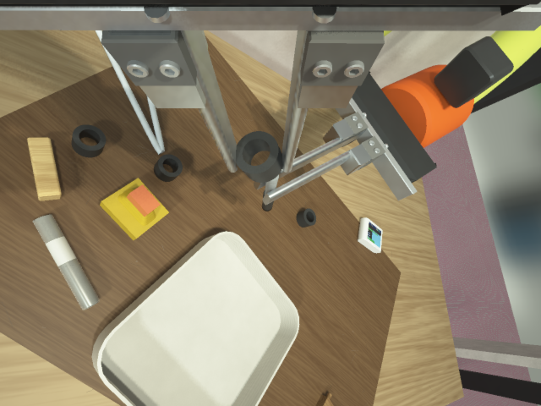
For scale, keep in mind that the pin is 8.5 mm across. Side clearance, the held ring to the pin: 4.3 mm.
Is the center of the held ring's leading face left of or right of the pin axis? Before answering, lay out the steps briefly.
Leading end at (263, 163), pin at (272, 175)
Gap along the axis ≈ 11.4 mm
Pushed straight on, it lands at (263, 168)
Its miss has a component of 10.6 px left
Scale that way ≈ 1.44 px/mm
Offset = 10.6 / 1.44 = 7.4 mm
Answer: left
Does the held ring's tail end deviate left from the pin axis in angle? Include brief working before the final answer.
Leading end at (263, 163)
10 mm back along its center line: (259, 157)
If it were straight, that would be at (263, 157)
The difference has a component of 4.4 px left
At about 1.62 px/mm, that's 4.4 / 1.62 = 2.7 mm
Its tail end leans asin(2.7 / 10) = 16° that way, so its leading end points right
Answer: yes
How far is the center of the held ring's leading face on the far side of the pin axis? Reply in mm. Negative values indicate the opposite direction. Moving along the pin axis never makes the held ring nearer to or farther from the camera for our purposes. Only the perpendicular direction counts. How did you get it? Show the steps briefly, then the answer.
Leading end at (263, 163), pin at (272, 175)
Gap along the axis ≈ 11.4 mm
Pushed straight on, it lands at (263, 168)
Its miss has a component of 5.3 px away from the camera
Scale that way ≈ 1.37 px/mm
Offset = 5.3 / 1.37 = 3.9 mm
Answer: 3.9
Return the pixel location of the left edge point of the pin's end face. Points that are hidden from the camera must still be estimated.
(266, 174)
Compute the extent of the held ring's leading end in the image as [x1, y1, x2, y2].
[243, 143, 283, 182]
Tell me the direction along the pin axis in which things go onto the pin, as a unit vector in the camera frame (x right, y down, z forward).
[-0.05, 0.22, 0.97]
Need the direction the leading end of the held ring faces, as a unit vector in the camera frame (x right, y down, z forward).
[0.22, 0.23, 0.95]
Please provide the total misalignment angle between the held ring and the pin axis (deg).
16
